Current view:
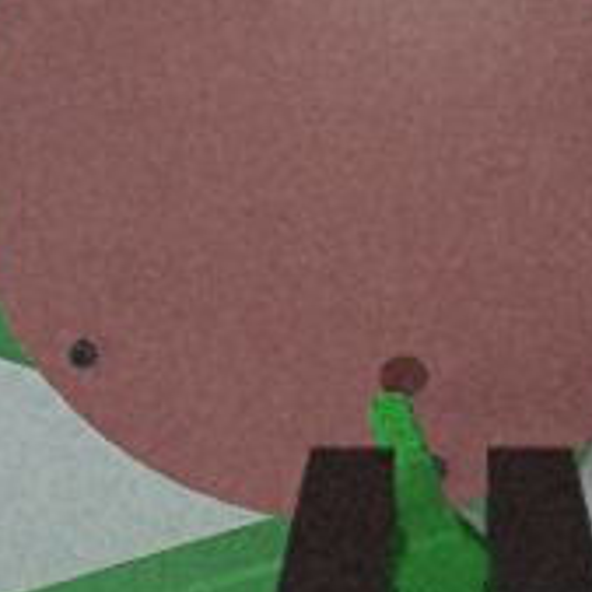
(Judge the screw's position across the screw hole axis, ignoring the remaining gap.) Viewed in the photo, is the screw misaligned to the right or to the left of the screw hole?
Left
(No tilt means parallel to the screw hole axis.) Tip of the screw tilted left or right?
Left
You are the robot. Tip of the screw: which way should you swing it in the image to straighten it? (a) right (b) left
a
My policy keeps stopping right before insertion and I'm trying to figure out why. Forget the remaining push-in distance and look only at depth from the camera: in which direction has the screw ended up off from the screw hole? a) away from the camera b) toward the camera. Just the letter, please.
a
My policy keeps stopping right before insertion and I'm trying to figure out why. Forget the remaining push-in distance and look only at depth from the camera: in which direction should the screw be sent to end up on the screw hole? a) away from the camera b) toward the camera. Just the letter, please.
b
